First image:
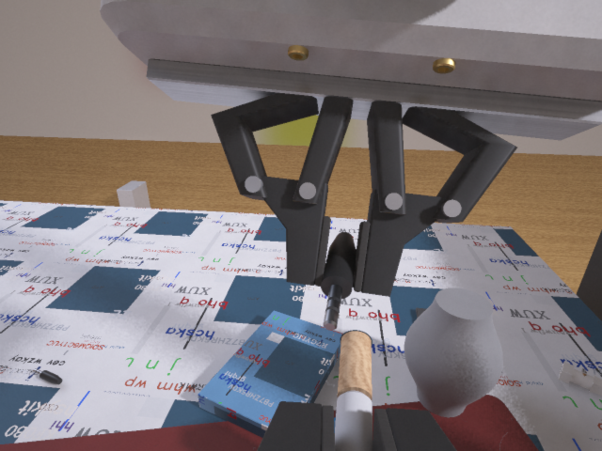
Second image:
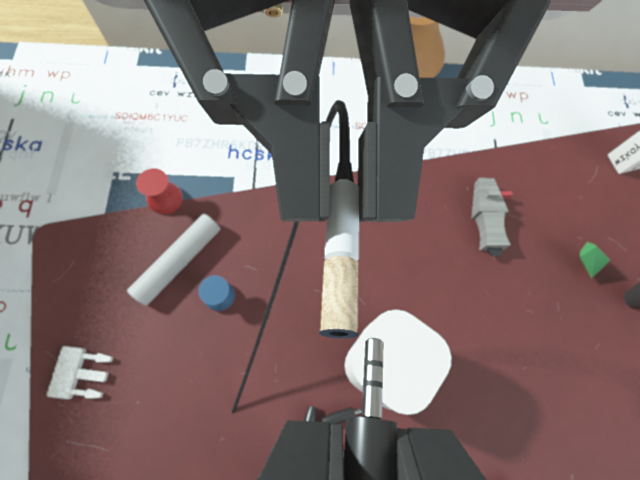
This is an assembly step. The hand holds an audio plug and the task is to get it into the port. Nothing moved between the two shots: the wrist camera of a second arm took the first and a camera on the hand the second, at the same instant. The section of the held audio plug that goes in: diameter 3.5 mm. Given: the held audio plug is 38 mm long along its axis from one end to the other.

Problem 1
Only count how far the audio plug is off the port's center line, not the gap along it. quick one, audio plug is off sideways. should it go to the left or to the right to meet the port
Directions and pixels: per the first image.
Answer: to the right

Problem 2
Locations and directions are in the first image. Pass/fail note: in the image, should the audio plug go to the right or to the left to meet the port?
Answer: To the right

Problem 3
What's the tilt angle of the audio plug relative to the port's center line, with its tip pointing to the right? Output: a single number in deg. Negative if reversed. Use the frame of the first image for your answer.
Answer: -3

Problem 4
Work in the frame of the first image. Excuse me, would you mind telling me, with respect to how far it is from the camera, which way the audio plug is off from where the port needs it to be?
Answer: Too near the camera

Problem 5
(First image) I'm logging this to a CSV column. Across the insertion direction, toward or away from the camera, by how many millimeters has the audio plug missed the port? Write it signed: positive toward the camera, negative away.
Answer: 2.7

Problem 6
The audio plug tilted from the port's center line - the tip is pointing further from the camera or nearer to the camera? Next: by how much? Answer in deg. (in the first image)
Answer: Further, 2°
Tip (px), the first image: [329, 326]
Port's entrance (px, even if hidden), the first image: [356, 341]
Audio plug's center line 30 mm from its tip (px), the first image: [342, 252]
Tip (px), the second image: [374, 339]
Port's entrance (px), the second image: [338, 333]
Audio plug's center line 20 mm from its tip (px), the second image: [369, 459]
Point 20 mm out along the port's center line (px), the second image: [334, 448]
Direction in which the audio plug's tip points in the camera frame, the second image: [0.10, -0.88, 0.46]
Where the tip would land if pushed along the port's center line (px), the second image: [374, 332]
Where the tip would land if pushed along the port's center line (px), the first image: [329, 330]

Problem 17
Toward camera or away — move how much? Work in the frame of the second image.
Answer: 1.9 mm away from the camera.

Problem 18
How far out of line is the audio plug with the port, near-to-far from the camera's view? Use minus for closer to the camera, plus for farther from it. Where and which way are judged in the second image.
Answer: -1.9 mm
